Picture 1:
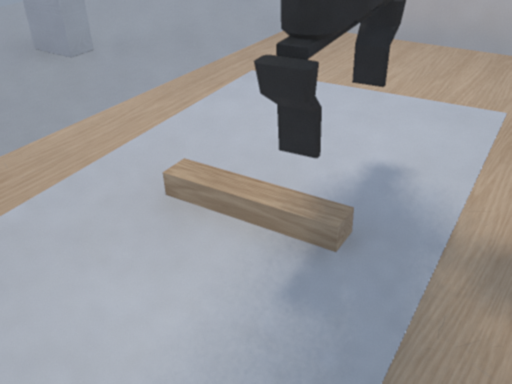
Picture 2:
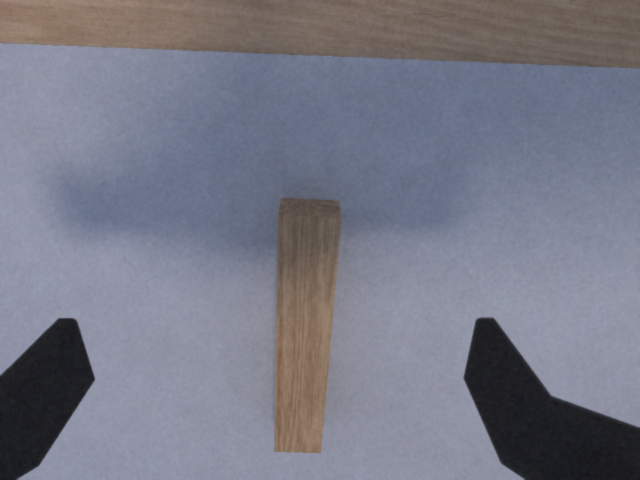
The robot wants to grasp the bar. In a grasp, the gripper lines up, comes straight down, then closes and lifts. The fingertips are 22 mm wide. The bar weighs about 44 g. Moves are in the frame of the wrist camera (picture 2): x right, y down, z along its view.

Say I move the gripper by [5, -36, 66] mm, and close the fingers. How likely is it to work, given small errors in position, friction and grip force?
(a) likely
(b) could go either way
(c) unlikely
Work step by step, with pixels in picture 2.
Open fingertips: [185, 225] and [427, 226]
Their height above the table: 10 mm
Way in: clear.
The fingers overlap it by 10 mm from their tips.
Width at the pads: 25 mm
Once gripped, the pads press on it head-on.
Weight: about 44 g
Center of mass: [303, 339], 64 mm horizontally from the middle of where it's gripped
The pads can hold that.
Answer: a

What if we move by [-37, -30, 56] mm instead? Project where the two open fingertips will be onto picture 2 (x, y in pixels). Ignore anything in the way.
[71, 240] and [329, 241]

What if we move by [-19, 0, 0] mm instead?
[17, 351] and [400, 350]

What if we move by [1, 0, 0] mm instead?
[88, 351] and [471, 350]
